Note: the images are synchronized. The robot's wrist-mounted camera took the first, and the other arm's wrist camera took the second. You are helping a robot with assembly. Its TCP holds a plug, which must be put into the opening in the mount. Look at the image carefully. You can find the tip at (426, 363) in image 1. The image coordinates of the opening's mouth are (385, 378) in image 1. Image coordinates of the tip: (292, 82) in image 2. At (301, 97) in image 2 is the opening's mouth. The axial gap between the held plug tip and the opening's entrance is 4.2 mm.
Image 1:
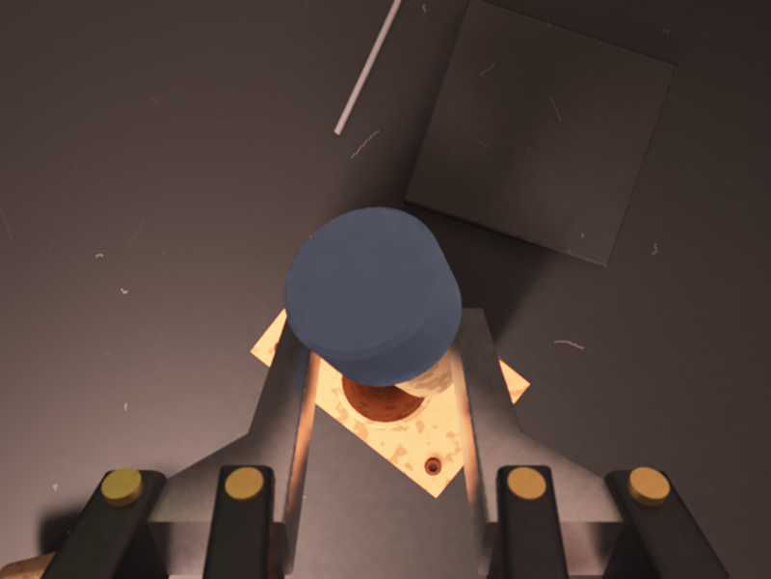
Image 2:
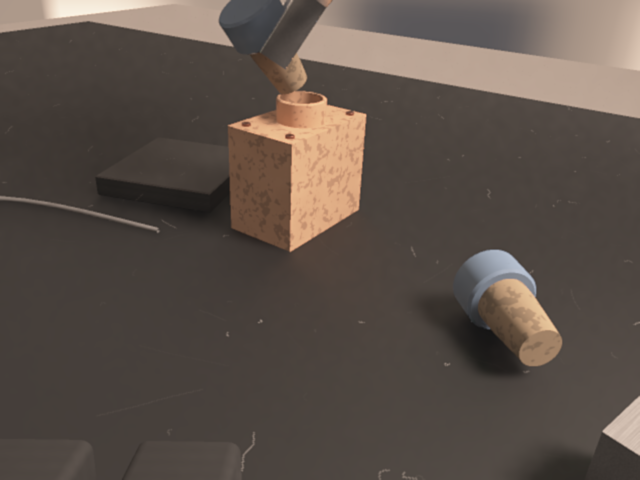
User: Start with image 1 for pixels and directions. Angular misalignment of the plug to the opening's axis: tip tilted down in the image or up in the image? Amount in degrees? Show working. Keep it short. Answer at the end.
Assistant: Tip at (426, 363)
30 mm back along its center line: (381, 306)
If it were straight, that would be at (439, 398)
The difference has a component of 86.4 px up in the image
At about 6.05 px/mm, that's 86.4 / 6.05 = 14.3 mm
Its tail end leans asin(14.3 / 30) = 28° that way, so its tip points down in the image
Answer: down, 28 degrees

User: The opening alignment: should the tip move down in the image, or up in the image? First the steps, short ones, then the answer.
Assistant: Tip at (426, 363), opening at (385, 378)
Gap along the axis ≈ 4.2 mm
Pushed straight in, it lands at (425, 360)
Its miss has a component of 18.7 px up in the image
Scale that way ≈ 4.56 px/mm
Offset = 18.7 / 4.56 = 4.1 mm
Answer: down

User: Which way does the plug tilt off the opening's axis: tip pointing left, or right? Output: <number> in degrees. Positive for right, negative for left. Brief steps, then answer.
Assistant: Tip at (426, 363)
30 mm back along its center line: (381, 306)
If it were straight, that would be at (439, 398)
The difference has a component of 56.8 px left
At about 6.09 px/mm, that's 56.8 / 6.09 = 9.3 mm
Its tail end leans asin(9.3 / 30) = 18° that way, so its tip points right
Answer: 18

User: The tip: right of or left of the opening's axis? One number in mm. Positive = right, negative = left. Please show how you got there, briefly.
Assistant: Tip at (426, 363), opening at (385, 378)
Gap along the axis ≈ 4.2 mm
Pushed straight in, it lands at (425, 360)
Its miss has a component of 39.7 px right
Scale that way ≈ 4.6 px/mm
Offset = 39.7 / 4.6 = 8.6 mm
Answer: 8.6
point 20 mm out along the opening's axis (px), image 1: (385, 401)
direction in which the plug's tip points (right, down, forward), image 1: [0.31, 0.43, 0.85]
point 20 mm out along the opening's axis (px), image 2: (302, 50)
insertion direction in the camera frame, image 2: [-0.04, 0.88, 0.47]
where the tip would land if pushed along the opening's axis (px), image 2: (292, 92)

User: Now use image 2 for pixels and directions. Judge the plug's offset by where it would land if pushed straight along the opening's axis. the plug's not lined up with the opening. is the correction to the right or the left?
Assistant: to the right

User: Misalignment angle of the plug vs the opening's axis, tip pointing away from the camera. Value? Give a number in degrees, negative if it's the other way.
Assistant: 21

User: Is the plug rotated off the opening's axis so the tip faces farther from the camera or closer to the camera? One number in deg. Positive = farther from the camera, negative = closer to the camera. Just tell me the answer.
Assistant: 21

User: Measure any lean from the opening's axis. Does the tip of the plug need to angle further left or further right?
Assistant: Further left

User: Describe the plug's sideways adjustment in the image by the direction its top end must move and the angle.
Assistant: Right, 28°

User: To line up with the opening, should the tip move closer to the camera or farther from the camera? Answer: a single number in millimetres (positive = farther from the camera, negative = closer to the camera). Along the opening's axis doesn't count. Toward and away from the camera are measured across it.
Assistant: -8.5

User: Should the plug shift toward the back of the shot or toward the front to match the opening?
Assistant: Toward the front
